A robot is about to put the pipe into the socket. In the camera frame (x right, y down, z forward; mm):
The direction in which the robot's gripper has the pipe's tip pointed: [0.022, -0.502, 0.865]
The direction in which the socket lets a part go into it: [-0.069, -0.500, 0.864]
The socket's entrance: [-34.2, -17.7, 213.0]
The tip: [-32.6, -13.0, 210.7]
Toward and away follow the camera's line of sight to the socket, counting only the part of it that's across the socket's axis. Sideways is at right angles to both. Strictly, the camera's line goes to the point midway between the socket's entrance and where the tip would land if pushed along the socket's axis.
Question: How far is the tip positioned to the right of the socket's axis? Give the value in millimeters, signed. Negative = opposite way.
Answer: 1.9
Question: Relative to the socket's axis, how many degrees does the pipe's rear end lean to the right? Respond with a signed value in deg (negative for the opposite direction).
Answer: -5.1
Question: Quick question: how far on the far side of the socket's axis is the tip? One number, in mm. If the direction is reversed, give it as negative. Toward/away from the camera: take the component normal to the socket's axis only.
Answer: 2.5
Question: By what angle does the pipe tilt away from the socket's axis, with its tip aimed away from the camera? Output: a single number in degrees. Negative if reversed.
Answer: -1.2
